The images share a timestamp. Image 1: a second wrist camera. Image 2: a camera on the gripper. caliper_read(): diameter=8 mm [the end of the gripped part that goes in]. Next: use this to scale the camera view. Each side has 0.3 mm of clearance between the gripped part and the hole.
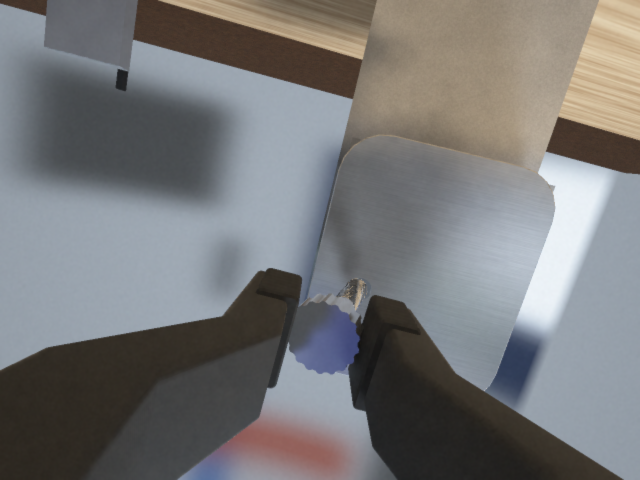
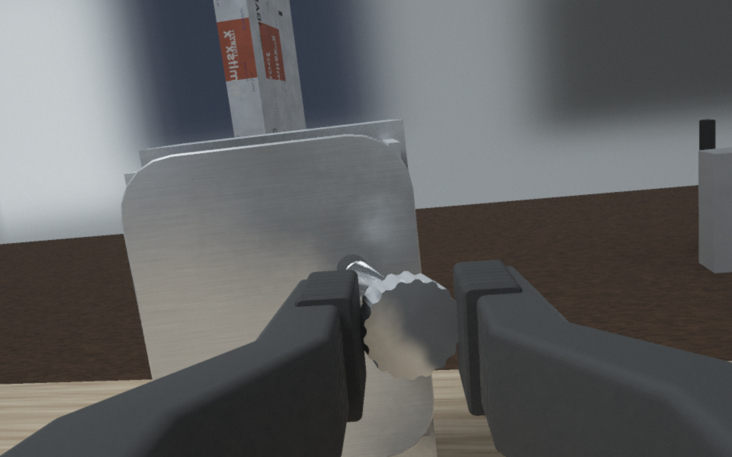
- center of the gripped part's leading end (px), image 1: (357, 288)
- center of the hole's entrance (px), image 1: (359, 289)
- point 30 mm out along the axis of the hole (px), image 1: (362, 322)
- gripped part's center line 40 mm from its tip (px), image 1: (326, 330)
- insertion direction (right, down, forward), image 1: [0.08, -0.20, 0.98]
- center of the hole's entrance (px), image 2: (352, 270)
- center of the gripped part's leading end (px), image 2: (358, 275)
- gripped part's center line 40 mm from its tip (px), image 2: (406, 322)
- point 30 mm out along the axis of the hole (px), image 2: (354, 306)
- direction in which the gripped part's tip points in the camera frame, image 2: [-0.24, -0.14, 0.96]
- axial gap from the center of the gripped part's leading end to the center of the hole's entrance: 2.9 mm
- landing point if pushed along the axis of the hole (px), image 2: (358, 272)
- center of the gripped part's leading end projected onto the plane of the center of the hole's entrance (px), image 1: (356, 286)

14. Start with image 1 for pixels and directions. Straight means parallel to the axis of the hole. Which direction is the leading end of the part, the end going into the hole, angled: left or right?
right

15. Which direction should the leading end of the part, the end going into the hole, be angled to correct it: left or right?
left

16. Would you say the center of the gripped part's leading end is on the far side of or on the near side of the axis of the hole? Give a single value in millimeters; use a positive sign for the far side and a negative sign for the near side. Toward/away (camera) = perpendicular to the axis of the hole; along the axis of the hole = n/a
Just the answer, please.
-1.2

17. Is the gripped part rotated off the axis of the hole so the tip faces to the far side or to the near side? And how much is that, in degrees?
far side, 3°

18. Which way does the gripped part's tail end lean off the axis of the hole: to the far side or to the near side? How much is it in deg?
near side, 3°

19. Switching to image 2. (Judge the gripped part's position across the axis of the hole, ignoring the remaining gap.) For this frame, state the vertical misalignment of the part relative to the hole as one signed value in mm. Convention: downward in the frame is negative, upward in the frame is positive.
-0.6 mm

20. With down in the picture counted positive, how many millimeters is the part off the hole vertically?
0.6 mm
